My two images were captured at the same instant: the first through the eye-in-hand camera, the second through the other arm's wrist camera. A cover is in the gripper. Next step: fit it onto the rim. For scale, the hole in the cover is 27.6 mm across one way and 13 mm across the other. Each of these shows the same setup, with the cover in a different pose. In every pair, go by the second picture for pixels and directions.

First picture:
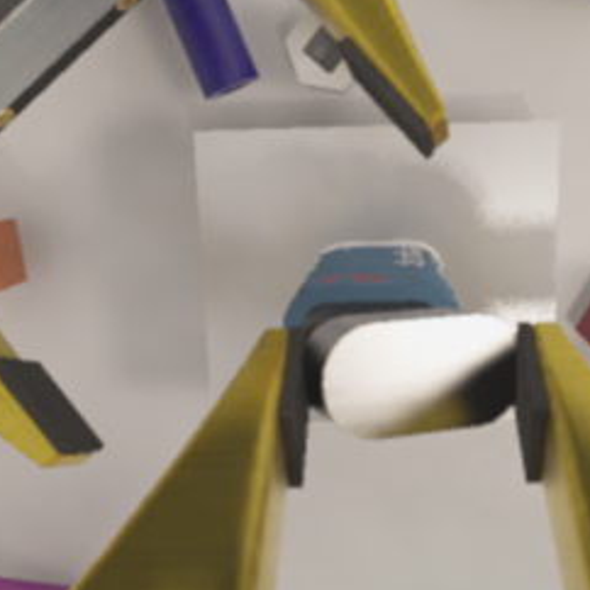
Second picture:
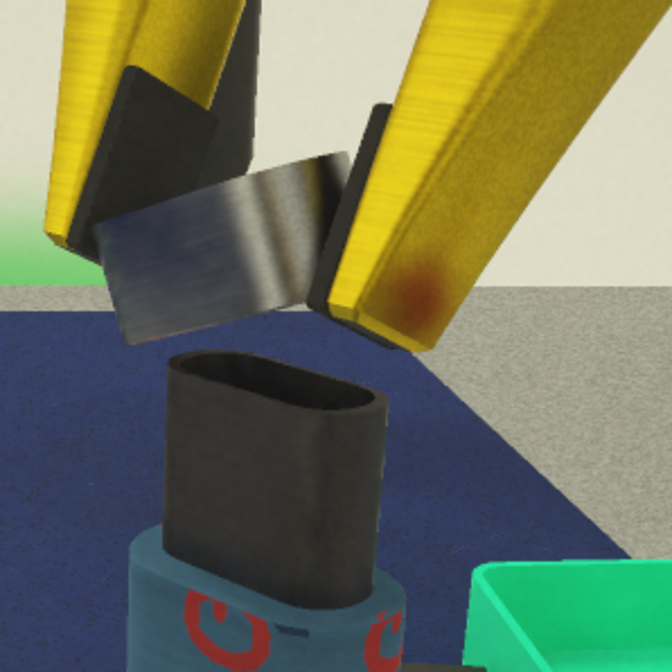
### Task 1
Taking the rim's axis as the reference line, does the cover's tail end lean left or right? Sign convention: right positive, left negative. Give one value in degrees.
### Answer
-18.2
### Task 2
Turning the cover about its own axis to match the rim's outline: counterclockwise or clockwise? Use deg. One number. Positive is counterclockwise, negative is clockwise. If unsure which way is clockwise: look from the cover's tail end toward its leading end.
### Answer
-0.4
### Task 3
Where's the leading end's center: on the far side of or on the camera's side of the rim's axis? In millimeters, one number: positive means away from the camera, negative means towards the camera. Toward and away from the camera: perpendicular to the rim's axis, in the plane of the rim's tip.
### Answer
2
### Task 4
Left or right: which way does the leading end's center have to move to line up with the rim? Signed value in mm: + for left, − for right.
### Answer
-3
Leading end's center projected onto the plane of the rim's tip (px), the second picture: (245, 371)

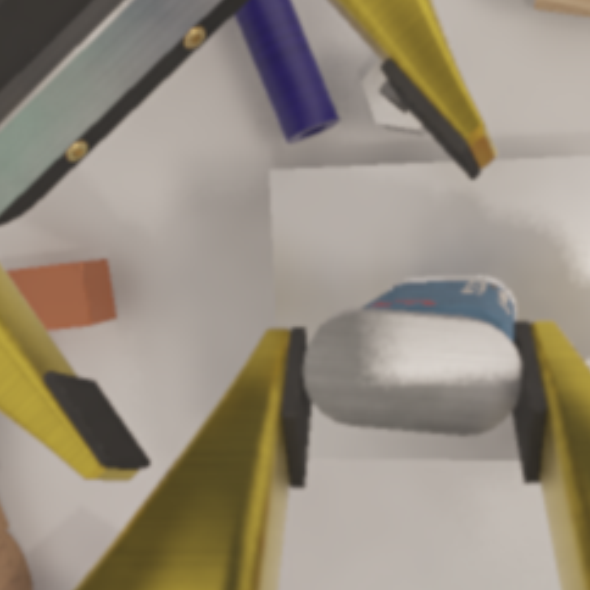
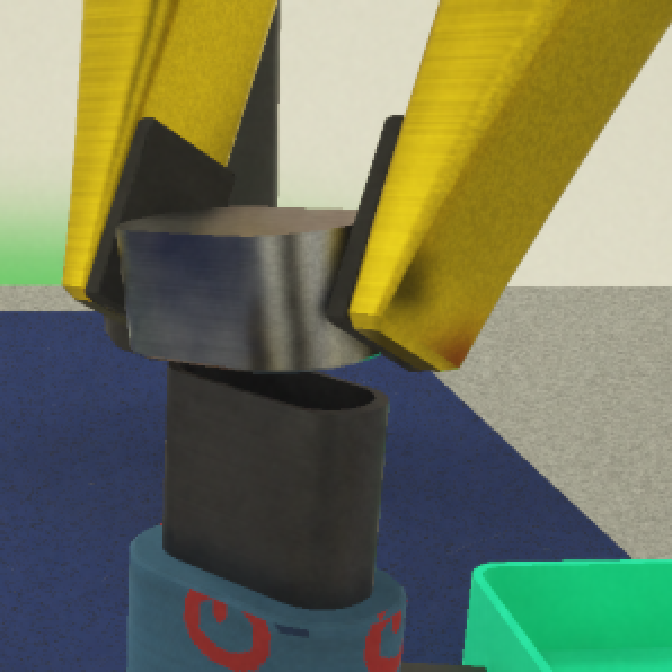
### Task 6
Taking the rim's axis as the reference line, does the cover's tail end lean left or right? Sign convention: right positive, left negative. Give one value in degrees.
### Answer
-8.5
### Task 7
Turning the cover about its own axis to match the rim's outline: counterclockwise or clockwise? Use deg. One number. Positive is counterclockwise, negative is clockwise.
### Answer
6.5
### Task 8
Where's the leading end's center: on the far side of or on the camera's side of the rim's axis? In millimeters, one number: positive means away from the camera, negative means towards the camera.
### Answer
-2
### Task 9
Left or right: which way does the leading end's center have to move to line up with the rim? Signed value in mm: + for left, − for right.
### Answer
-2
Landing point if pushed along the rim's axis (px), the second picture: (254, 383)

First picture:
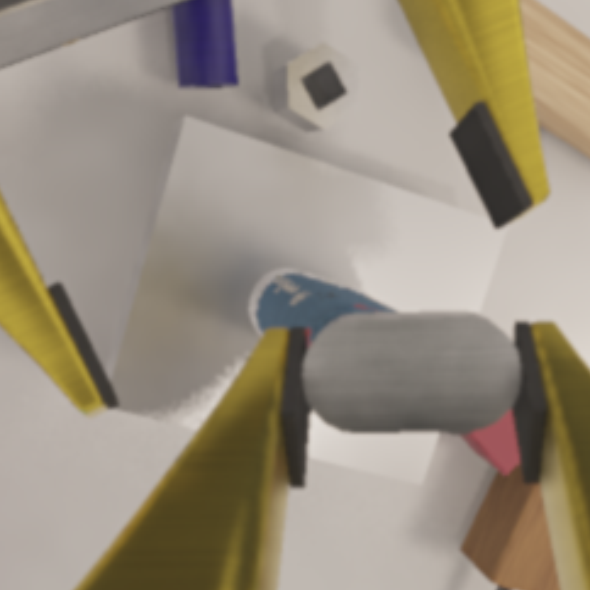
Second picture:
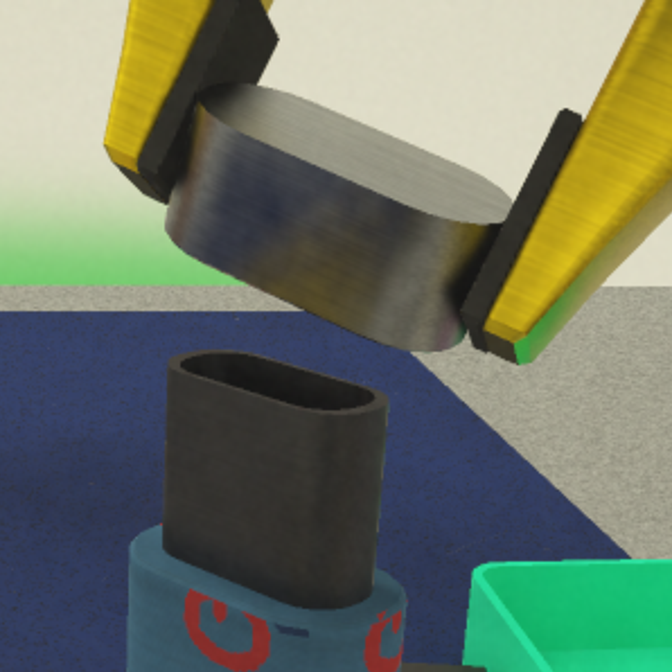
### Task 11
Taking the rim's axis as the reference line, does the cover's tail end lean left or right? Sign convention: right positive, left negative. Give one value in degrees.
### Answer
13.6
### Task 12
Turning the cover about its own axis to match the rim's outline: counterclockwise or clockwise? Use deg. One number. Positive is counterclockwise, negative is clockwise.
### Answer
-19.4
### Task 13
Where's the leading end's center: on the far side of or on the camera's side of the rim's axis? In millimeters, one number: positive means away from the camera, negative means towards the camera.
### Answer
-10
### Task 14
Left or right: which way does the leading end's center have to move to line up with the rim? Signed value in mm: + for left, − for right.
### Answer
3
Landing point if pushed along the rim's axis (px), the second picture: (305, 409)

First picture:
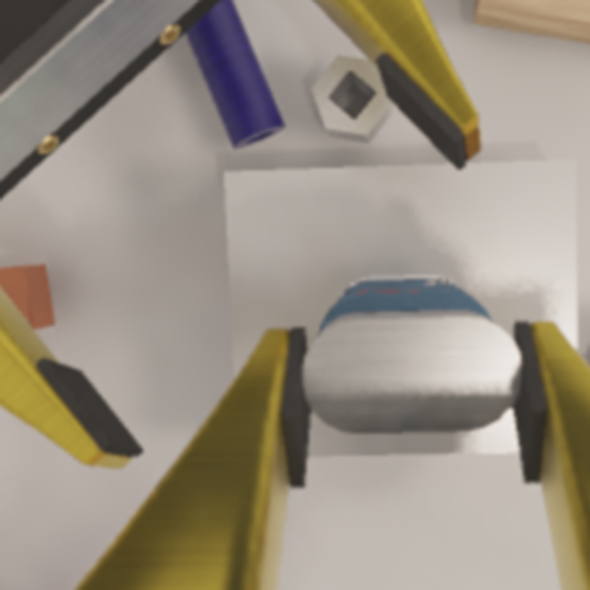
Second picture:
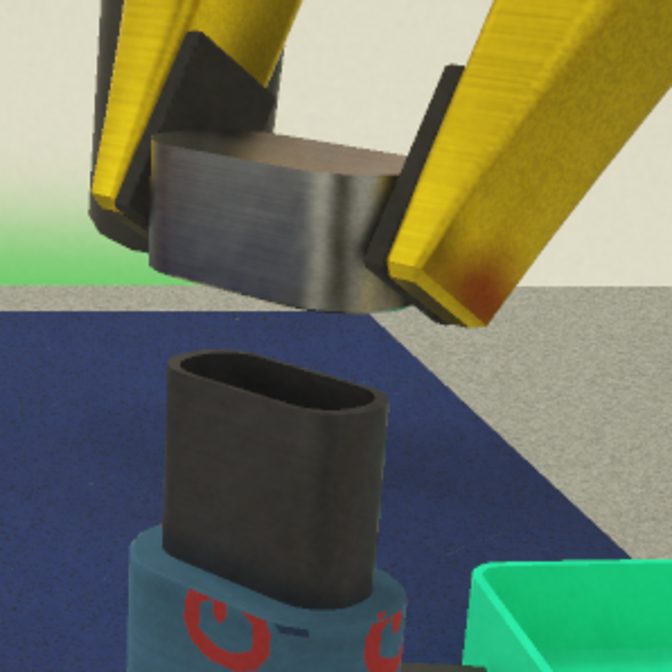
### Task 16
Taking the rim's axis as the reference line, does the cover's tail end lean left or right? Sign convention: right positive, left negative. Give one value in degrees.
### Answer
-0.2
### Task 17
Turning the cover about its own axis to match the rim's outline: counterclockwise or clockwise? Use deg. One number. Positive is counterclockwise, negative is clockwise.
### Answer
0.0
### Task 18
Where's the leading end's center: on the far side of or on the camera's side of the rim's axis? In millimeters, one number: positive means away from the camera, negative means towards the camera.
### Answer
0
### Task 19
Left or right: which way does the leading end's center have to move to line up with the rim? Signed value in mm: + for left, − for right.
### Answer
0
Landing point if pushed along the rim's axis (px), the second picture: (275, 379)
